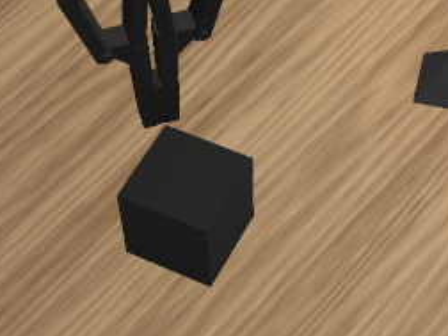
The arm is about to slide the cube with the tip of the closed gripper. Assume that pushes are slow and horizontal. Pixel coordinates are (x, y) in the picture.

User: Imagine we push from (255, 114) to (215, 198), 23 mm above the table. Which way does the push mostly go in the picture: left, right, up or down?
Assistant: down

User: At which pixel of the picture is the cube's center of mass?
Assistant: (188, 206)

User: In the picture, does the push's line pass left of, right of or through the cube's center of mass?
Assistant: Right of it

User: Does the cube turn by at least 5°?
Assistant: Yes
